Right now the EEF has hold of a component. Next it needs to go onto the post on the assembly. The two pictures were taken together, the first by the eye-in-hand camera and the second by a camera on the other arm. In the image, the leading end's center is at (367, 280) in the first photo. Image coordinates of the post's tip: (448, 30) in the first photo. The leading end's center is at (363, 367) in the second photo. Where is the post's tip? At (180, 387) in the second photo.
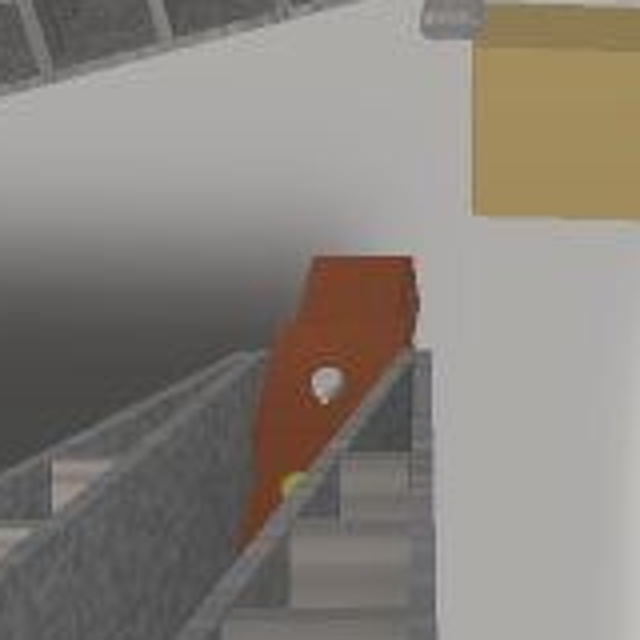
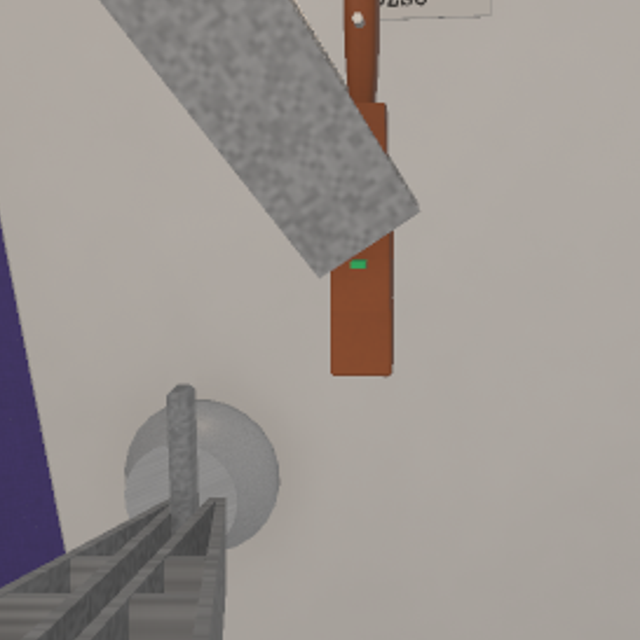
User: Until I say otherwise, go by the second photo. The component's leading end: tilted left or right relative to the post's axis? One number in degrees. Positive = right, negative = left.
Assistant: 0
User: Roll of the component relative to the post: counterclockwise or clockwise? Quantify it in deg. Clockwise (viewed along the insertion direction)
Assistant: 1° clockwise
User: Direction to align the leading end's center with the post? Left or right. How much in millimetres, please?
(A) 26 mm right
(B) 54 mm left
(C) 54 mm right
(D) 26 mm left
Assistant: D
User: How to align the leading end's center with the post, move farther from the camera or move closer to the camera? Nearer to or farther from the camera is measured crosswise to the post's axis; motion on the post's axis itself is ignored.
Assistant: farther
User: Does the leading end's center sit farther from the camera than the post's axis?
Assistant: no
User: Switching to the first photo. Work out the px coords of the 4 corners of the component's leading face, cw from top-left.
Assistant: (311, 253), (413, 252), (421, 306), (322, 307)
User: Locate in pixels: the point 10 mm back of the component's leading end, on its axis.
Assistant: (348, 357)
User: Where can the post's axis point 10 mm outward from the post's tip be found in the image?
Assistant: (433, 97)
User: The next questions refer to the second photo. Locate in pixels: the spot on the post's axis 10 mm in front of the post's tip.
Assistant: (178, 321)
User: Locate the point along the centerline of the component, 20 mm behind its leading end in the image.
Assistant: (363, 219)
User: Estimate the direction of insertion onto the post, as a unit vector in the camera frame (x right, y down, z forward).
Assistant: [0.00, 0.99, 0.12]
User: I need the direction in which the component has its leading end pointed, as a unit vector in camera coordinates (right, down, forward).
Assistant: [0.00, 0.99, 0.12]
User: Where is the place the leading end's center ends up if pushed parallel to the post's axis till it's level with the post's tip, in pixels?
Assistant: (364, 409)
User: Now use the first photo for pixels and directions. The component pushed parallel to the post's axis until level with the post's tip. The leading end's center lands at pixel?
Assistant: (377, 239)
